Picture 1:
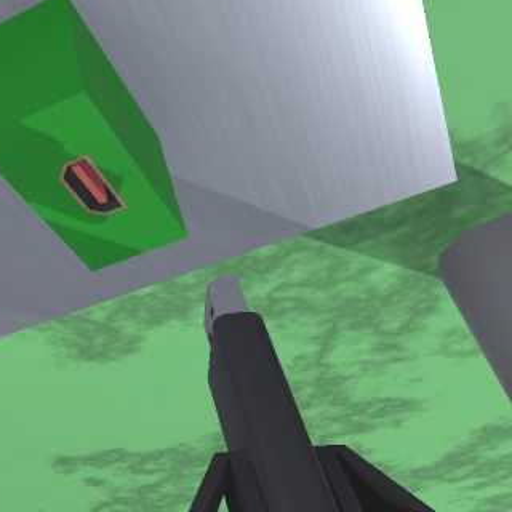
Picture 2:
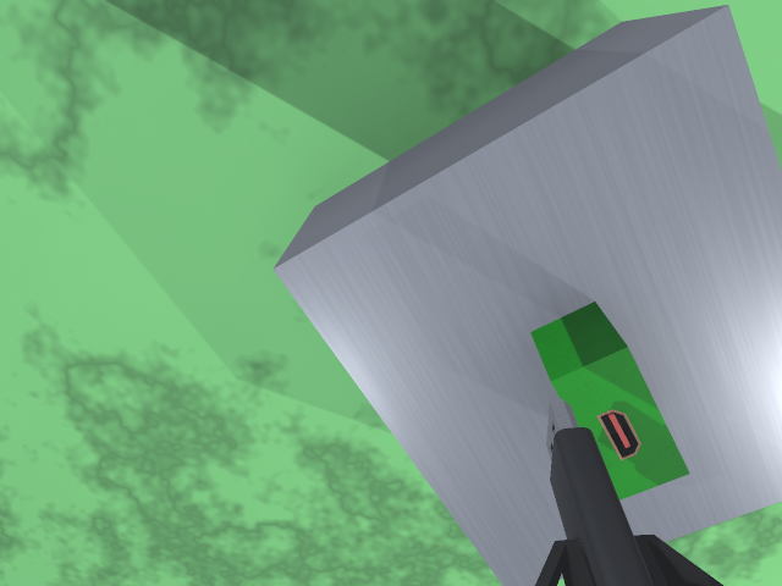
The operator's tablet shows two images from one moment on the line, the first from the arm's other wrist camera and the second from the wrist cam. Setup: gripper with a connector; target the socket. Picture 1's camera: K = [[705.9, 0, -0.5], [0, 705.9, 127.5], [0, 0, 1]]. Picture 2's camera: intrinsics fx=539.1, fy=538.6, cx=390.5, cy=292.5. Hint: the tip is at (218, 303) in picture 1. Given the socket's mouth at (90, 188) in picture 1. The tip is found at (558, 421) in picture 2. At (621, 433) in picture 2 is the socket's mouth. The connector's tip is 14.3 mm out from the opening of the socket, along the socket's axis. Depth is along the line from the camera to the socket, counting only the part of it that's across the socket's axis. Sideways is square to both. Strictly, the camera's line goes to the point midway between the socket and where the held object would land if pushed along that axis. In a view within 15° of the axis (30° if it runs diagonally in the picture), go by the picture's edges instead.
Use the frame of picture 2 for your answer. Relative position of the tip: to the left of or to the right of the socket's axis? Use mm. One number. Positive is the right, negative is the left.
-11.7

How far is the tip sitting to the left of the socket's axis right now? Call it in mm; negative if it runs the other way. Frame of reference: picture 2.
+11.7

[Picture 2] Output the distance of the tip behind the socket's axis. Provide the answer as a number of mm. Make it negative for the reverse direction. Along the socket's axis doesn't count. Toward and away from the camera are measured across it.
-22.0

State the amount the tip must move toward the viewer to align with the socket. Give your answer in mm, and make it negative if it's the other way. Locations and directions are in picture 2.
-22.0

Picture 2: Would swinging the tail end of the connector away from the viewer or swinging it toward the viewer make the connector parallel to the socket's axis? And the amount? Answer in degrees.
Toward, 10.7°

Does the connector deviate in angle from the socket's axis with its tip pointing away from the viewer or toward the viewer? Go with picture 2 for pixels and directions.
Toward

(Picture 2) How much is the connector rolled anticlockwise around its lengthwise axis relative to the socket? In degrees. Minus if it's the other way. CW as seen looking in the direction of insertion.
-25.0

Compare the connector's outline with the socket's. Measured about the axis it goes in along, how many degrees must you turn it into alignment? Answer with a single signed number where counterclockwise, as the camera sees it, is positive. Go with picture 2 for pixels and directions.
+25.0 degrees

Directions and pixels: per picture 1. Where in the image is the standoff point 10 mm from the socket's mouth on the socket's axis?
(99, 238)

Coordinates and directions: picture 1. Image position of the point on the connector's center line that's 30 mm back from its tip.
(277, 479)

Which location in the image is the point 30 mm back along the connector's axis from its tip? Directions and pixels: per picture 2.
(603, 555)

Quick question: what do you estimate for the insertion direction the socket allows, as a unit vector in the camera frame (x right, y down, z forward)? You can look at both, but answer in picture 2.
[0.04, -0.40, 0.91]

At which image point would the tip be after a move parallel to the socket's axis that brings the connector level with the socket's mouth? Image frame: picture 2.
(543, 384)

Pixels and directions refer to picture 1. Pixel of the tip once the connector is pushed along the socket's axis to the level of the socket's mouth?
(197, 233)
